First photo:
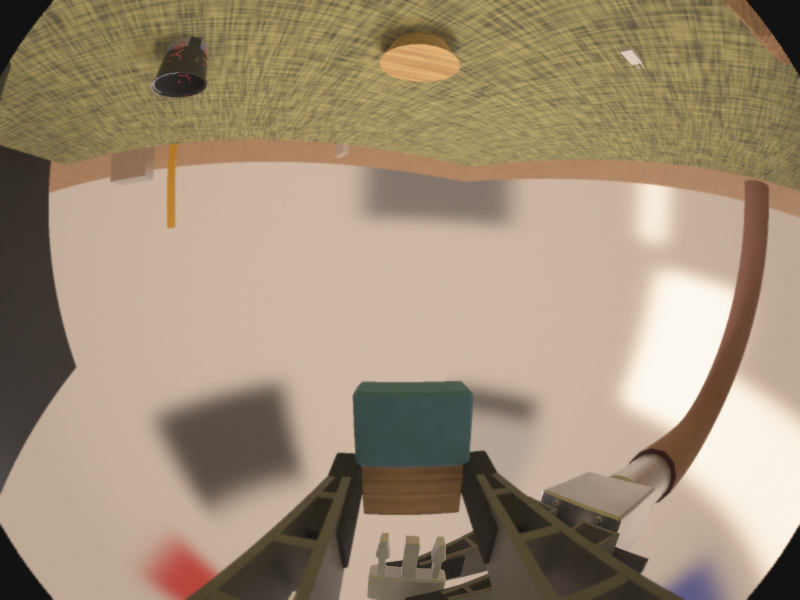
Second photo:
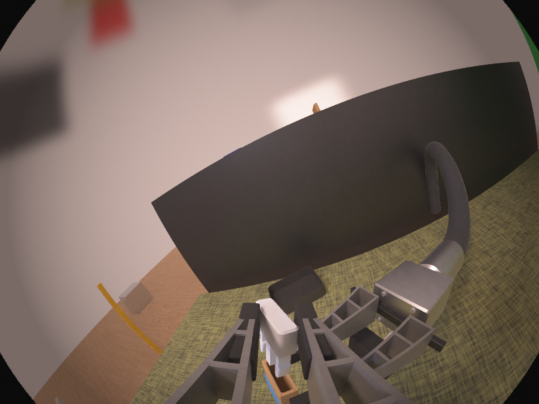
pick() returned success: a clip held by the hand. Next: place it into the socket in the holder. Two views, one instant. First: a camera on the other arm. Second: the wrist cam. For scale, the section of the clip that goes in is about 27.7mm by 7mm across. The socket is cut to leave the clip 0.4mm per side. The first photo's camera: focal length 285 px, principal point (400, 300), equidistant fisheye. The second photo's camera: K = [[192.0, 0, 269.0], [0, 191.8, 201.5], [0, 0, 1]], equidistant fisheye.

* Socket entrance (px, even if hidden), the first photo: (411, 504)
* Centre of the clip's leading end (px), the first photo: (413, 539)
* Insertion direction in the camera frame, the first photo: [0.00, -1.00, 0.04]
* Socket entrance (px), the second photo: (278, 375)
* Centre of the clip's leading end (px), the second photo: (273, 361)
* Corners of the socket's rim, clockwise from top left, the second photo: (265, 361), (276, 358), (293, 388), (281, 393)
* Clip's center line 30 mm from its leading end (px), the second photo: (274, 323)
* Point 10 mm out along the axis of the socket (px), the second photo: (276, 368)
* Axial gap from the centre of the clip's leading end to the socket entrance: 20.6 mm
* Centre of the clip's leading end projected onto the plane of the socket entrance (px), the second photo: (277, 376)
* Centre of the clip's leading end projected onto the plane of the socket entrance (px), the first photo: (414, 503)
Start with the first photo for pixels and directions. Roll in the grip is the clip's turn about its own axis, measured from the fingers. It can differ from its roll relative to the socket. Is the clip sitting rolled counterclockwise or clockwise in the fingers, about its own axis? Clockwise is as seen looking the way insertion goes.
Counterclockwise
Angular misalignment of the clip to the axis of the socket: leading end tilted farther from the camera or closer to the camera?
Farther
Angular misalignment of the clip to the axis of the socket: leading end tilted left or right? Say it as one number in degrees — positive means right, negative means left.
5
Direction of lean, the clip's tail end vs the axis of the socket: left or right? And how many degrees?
Left, 5 degrees
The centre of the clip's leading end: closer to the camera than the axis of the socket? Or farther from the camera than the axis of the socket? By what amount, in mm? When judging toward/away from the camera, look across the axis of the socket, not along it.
Farther, 1.1 mm
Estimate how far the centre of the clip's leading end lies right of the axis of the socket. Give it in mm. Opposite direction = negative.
1.1
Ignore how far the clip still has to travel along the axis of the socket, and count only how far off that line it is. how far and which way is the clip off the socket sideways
1.1 mm right
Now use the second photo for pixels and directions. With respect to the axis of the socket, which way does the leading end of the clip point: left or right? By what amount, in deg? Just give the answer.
Left, 9 degrees
